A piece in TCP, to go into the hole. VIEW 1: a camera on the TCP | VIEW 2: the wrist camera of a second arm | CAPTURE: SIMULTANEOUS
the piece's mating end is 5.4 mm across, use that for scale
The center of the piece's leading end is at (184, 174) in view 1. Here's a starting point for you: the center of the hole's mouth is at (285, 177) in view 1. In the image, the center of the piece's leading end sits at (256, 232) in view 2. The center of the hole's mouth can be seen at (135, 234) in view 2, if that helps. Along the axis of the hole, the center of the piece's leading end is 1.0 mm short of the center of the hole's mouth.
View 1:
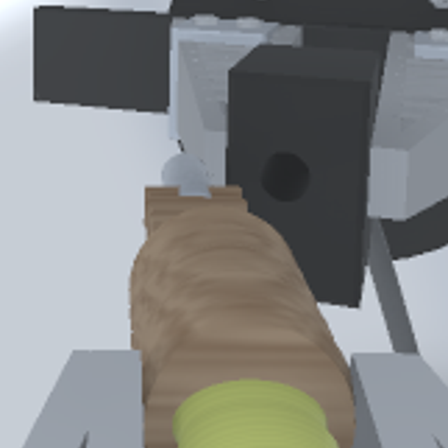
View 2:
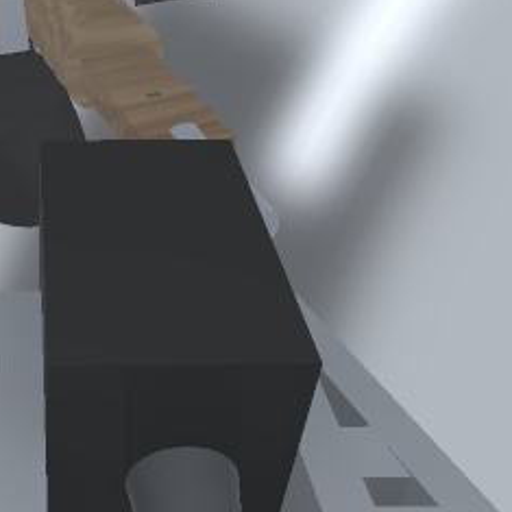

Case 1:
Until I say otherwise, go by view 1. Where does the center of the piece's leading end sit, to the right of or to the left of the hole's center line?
left
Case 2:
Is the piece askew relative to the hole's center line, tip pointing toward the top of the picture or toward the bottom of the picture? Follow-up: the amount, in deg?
0°
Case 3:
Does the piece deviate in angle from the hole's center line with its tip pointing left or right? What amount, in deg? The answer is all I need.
left, 19°
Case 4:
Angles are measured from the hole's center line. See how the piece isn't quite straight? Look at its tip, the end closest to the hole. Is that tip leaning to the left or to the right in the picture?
Left
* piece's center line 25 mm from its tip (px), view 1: (206, 258)
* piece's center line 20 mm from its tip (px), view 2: (156, 114)
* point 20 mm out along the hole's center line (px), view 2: (112, 109)
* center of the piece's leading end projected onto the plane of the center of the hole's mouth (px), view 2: (259, 240)
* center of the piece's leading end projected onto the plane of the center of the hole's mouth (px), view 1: (186, 172)
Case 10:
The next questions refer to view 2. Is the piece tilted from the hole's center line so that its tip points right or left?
right
